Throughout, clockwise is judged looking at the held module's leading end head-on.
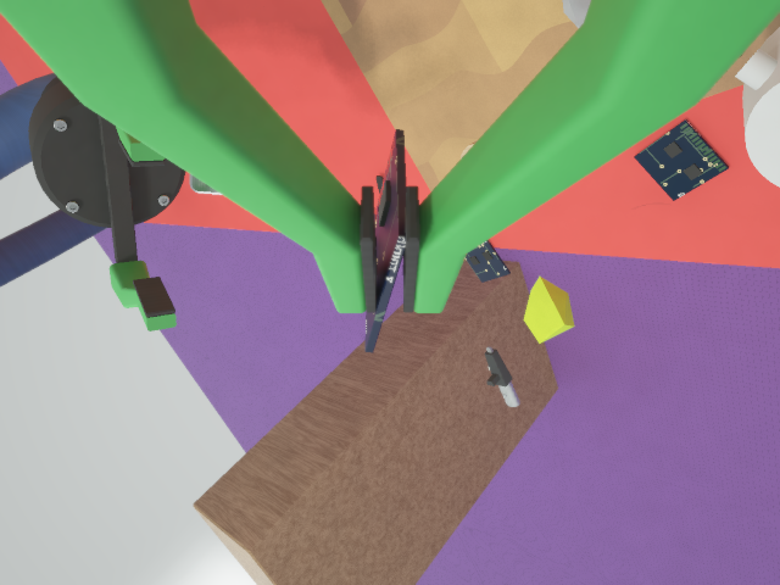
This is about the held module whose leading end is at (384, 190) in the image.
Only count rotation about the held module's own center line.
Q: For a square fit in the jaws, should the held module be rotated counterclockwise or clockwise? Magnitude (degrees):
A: clockwise, 12 deg
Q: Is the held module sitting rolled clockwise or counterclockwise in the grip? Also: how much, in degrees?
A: counterclockwise, 12 deg
